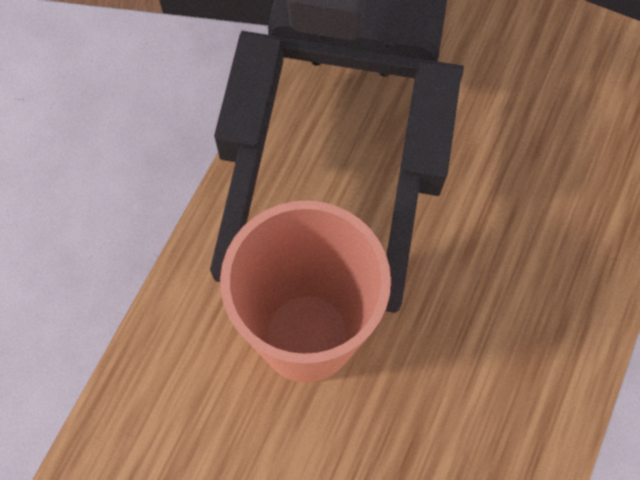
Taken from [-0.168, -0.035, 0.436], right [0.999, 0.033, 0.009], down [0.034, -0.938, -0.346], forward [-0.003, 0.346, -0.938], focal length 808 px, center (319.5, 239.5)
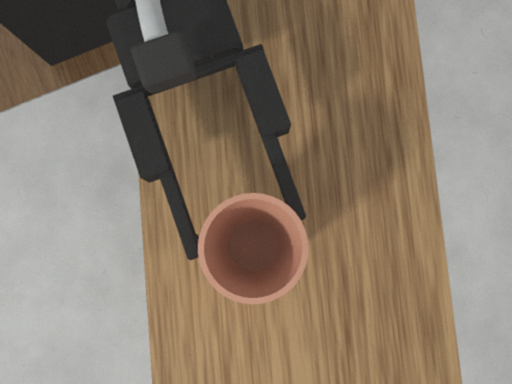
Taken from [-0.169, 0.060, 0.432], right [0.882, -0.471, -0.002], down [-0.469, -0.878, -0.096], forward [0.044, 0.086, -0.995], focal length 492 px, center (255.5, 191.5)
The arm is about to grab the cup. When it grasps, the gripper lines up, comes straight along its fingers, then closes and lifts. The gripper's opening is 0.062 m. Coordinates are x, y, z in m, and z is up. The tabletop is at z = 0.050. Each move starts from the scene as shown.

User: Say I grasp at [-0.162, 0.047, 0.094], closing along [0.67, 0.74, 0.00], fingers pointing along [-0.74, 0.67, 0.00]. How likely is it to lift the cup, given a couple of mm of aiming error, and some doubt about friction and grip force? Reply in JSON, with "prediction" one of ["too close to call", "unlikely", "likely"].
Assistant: {"prediction": "too close to call"}

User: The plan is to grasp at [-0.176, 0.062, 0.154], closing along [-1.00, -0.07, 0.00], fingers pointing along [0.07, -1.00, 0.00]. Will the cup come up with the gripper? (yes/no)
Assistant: no

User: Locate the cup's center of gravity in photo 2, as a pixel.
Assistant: [253, 246]

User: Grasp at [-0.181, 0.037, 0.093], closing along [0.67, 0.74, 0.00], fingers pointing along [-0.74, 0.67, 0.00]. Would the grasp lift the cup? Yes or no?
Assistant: No

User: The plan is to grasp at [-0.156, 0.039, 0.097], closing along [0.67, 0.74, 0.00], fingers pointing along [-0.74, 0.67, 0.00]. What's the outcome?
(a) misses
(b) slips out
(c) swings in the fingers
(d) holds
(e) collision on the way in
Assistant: b

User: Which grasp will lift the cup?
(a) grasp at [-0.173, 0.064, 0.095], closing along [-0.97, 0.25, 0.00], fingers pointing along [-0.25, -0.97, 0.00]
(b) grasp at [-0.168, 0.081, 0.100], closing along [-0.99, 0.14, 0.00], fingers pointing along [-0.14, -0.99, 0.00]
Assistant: (a)
